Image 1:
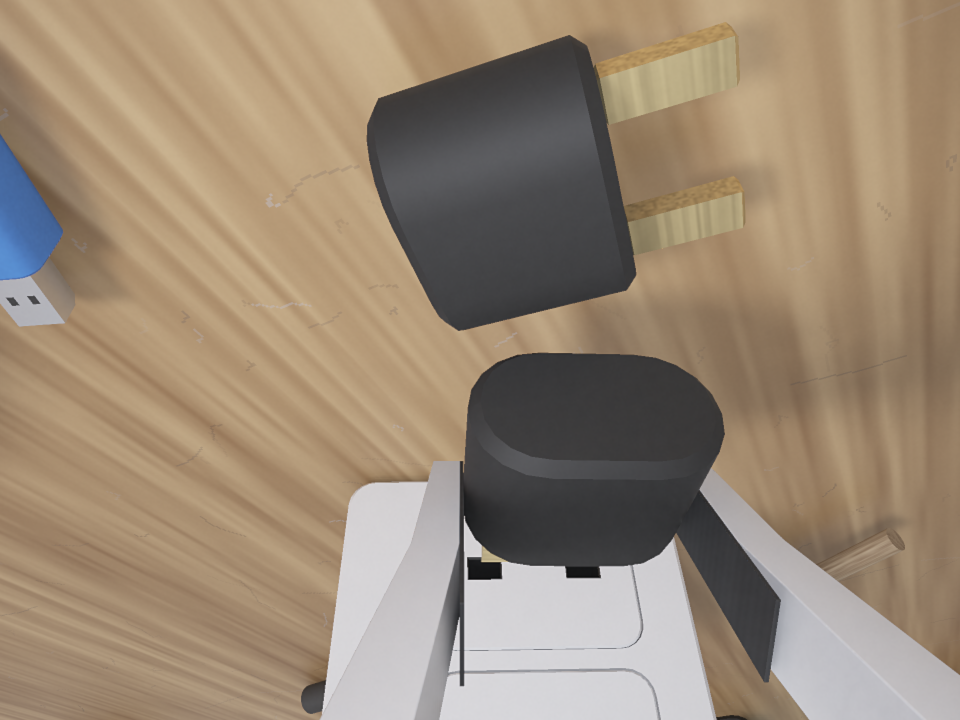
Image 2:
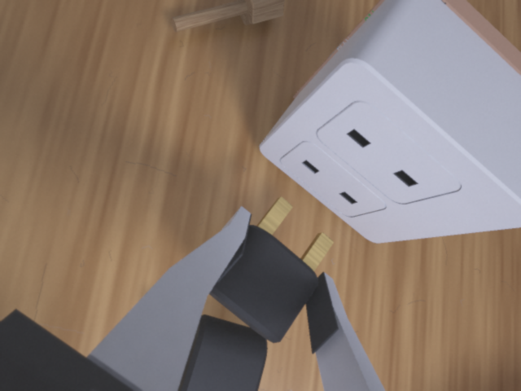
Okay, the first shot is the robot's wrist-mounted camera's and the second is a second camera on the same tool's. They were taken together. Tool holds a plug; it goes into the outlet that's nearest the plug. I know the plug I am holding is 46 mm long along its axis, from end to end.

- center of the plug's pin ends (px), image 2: (306,219)
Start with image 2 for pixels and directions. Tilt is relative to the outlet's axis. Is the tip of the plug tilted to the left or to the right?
The tip is tilted to the right.
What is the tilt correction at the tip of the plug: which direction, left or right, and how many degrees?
Left, 2°
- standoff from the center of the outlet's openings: 23.4 mm
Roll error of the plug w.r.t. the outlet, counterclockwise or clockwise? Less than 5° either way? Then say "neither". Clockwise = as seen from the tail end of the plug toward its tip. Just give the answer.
neither
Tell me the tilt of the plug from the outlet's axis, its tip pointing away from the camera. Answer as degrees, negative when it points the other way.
1
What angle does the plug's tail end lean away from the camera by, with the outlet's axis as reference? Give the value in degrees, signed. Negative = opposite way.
-1
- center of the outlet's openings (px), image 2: (329,182)
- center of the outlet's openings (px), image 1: (533,567)
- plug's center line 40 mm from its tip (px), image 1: (591,427)
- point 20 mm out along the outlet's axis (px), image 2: (305,218)
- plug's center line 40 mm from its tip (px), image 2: (246,302)
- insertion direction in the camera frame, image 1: [-0.01, 0.68, 0.74]
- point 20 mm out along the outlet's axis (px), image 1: (540,523)
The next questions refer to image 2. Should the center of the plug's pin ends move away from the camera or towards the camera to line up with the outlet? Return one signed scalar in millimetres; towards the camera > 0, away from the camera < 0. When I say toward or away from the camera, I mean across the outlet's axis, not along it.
-8.6
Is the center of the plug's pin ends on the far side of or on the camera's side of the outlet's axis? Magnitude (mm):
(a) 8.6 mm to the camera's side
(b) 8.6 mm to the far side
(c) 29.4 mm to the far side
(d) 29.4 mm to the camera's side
a
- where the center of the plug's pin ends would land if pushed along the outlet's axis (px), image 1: (545,604)
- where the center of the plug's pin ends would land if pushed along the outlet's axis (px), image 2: (335,175)
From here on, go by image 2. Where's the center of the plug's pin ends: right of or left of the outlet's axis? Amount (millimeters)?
right, 0.4 mm
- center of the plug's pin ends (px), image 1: (555,553)
